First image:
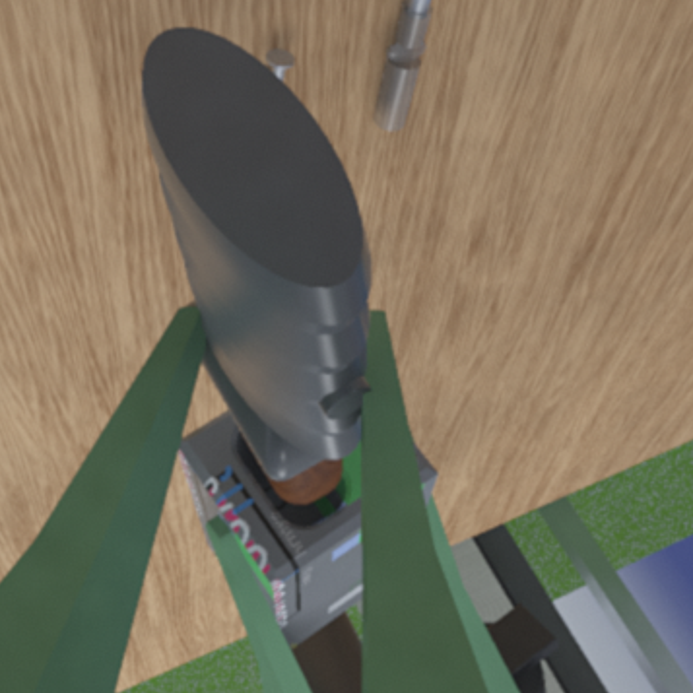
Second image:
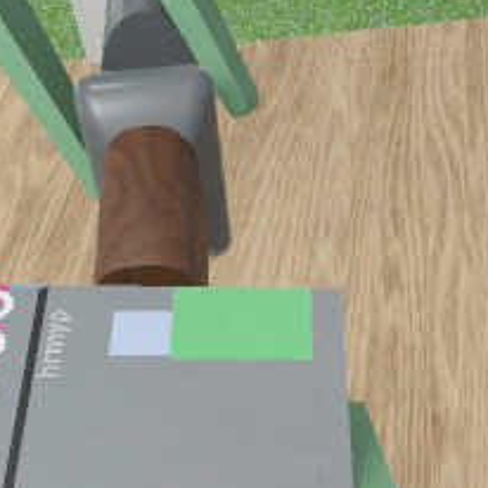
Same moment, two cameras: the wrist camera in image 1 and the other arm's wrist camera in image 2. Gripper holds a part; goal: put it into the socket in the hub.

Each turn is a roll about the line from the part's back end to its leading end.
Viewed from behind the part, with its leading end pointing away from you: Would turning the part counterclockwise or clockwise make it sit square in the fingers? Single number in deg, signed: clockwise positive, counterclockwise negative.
32

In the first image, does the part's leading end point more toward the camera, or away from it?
Away

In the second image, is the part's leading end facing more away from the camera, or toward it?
Toward

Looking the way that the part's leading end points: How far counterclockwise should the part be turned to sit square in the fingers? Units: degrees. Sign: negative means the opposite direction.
-32

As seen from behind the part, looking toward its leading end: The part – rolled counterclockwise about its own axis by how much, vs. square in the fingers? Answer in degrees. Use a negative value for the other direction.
32

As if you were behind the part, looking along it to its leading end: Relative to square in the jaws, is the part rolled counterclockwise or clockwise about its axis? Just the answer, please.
Counterclockwise
